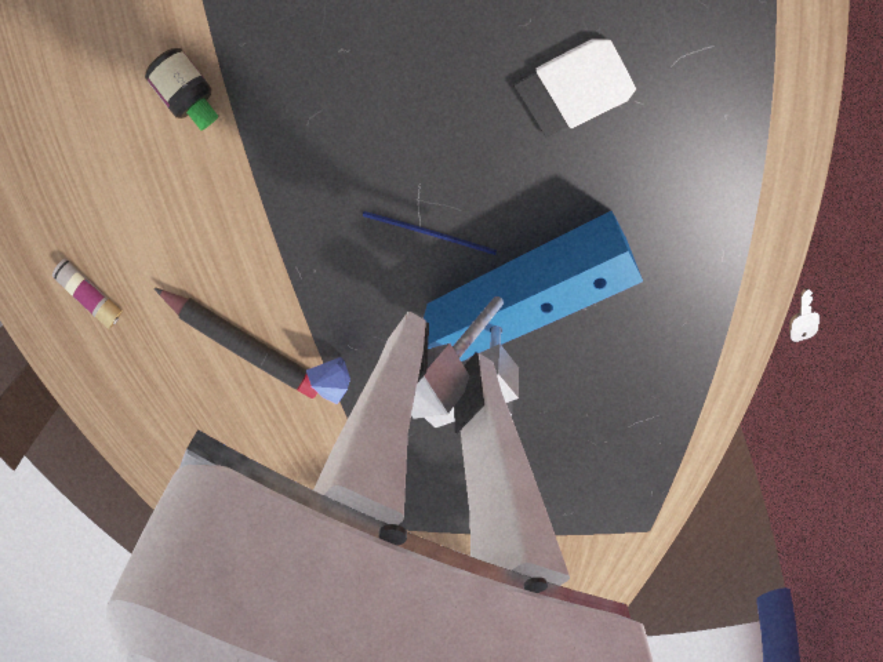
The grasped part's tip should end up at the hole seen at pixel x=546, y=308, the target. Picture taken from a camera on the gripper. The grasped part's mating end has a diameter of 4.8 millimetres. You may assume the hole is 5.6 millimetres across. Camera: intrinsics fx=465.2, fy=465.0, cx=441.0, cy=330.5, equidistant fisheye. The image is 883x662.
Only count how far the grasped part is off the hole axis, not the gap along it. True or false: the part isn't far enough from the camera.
True

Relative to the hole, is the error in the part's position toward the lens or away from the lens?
Toward the lens

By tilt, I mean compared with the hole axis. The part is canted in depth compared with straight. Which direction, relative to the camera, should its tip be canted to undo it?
Toward the camera

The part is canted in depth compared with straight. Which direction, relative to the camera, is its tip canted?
Away from the camera

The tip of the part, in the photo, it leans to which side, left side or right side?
right

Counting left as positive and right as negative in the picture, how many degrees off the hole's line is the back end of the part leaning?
20°

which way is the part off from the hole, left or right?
left

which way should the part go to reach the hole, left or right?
right

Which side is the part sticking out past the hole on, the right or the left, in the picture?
left
